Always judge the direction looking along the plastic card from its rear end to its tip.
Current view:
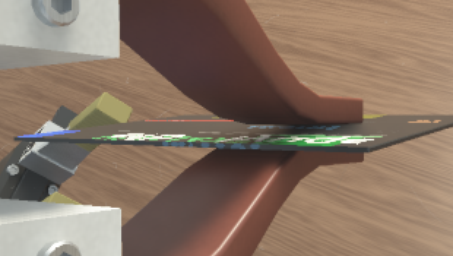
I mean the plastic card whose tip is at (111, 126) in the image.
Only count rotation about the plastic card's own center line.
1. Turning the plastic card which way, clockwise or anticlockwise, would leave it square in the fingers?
Clockwise
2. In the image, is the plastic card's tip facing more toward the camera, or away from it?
Away
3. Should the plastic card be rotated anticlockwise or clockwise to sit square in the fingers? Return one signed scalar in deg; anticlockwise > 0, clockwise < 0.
-6
